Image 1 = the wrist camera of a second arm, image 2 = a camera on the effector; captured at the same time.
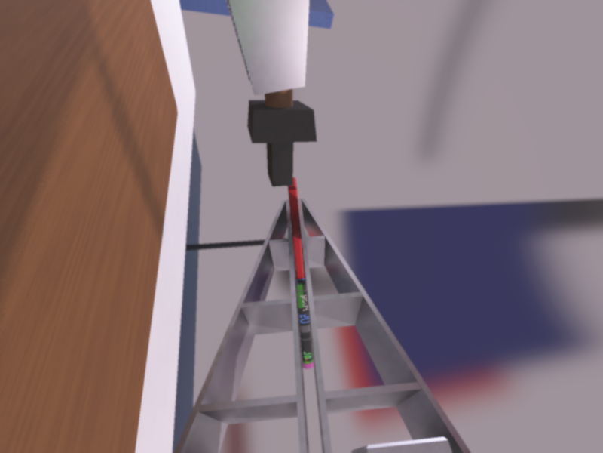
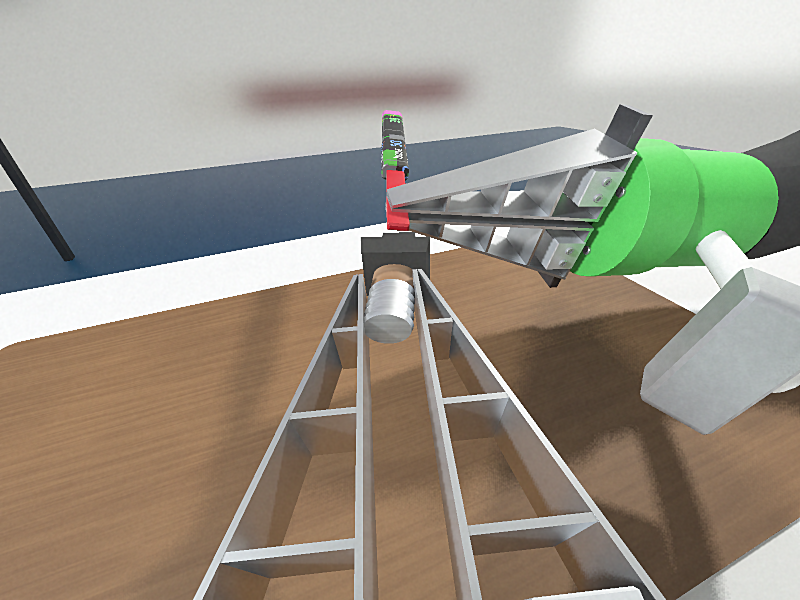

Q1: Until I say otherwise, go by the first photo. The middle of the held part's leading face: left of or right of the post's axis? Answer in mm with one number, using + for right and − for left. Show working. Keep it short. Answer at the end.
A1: Leading end at (279, 179), post at (291, 181)
Gap along the axis ≈ 2.2 mm
Pushed straight on, it lands at (280, 184)
Its miss has a component of 11.8 px left
Scale that way ≈ 2.36 px/mm
Offset = 11.8 / 2.36 = 5.0 mm
Answer: -5.0

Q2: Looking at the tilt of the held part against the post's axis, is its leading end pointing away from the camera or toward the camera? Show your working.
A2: Leading end at (279, 179)
30 mm back along its center line: (278, 99)
If it were straight, that would be at (270, 101)
The difference has a component of 2.2 px away from the camera
At about 0.71 px/mm, that's 2.2 / 0.71 = 3.1 mm
Its back end leans asin(3.1 / 30) = 6° that way, so its leading end points toward the camera
Answer: Toward

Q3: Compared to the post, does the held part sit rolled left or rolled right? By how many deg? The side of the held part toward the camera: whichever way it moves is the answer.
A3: Right, 9 deg

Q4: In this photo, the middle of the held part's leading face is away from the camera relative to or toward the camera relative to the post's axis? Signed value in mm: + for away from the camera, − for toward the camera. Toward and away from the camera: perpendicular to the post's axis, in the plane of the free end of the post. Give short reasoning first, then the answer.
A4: The first photo: leading end at (279, 179), post at (291, 181)
The second photo: leading end at (399, 240), post at (398, 228)
Let g be the gap along the axis, d the offset away from the first photo's camera, and s the offset to the right in the first photo
s ≈ -5.0 mm
In the first photo it looks 1.4 mm out along the axis: 0.87 g + 0.49 d + 0.01 s = 1.4
In the second photo it looks 0.2 mm across the axis (right is positive): -0.99 d + 0.13 s = 0.2
Solving: g = 2.2 mm, d = -0.9 mm
Answer: -0.9

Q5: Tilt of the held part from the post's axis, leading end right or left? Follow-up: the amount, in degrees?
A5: Left, 6 deg

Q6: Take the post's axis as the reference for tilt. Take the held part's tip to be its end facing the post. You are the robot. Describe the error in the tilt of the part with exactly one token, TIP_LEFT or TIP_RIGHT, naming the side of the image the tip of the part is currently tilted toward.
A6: TIP_LEFT

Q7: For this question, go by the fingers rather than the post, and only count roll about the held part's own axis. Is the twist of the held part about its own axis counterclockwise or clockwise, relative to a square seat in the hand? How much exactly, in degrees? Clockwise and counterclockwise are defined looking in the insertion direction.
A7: Clockwise, 1 deg
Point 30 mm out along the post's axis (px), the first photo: (285, 106)
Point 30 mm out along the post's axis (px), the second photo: (400, 270)
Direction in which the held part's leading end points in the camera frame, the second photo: [0.06, -0.60, 0.80]
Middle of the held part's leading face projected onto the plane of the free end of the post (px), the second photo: (399, 238)

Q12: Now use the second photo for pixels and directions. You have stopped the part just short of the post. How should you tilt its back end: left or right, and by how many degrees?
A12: Right, 5°

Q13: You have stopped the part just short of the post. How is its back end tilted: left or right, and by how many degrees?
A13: Left, 5°

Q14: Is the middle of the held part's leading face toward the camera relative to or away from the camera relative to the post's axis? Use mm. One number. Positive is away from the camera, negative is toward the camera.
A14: 5.1

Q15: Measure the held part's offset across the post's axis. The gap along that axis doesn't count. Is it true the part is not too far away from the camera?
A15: No
